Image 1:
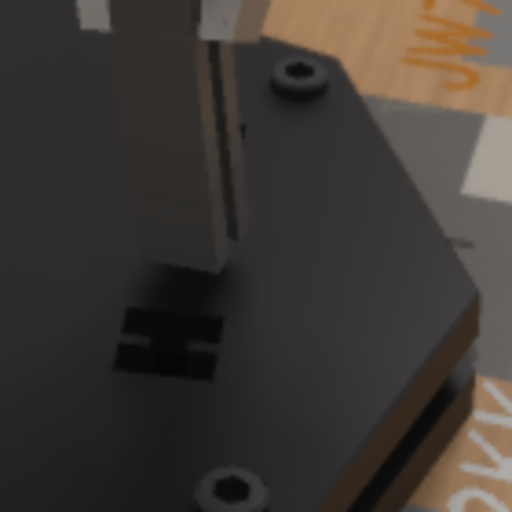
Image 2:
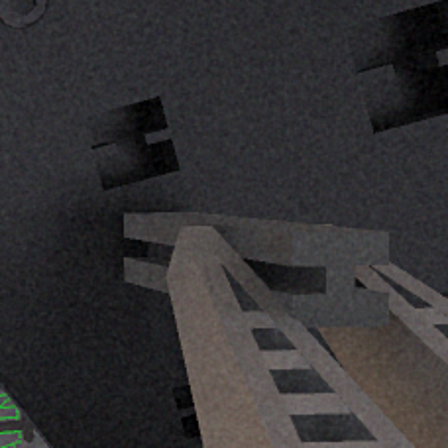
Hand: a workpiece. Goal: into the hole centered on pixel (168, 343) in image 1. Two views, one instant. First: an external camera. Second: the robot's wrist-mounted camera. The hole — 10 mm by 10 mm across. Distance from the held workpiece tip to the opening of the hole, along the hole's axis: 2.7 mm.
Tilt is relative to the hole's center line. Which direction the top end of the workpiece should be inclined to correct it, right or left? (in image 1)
It should be inclined to the right.

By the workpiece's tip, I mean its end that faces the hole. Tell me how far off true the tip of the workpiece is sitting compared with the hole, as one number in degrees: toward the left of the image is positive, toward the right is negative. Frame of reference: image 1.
-5°

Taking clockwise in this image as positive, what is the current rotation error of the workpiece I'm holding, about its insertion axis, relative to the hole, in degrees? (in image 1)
+15°

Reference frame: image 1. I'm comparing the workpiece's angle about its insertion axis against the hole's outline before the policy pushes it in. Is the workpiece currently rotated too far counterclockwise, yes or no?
No.

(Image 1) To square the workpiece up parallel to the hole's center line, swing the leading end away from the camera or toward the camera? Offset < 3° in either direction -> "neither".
neither

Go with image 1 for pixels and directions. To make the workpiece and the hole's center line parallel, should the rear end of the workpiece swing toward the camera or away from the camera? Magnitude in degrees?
1° toward

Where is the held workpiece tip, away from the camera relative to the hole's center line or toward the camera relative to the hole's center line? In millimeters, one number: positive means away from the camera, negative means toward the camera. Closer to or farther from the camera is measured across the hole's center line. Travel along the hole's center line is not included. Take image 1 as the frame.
13.2
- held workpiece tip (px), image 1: (194, 240)
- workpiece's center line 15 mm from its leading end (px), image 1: (181, 120)
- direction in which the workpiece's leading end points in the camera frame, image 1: [0.14, 0.89, 0.44]
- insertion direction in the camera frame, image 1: [0.05, 0.88, 0.46]
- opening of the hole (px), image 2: (131, 143)
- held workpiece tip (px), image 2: (158, 246)
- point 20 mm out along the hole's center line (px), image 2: (178, 145)
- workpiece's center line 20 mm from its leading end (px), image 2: (226, 259)
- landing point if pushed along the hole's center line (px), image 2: (152, 244)
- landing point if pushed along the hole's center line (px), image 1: (194, 261)

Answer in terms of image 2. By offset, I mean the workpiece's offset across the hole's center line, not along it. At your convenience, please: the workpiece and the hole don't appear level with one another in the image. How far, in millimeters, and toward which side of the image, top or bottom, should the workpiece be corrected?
Toward the top, 12.4 mm

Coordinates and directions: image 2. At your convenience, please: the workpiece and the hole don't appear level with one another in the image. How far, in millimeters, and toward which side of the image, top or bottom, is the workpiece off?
Toward the bottom, 12.4 mm

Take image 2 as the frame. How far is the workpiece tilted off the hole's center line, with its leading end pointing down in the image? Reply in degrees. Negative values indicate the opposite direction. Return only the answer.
2

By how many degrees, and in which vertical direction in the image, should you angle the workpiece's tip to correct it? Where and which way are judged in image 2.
2° up
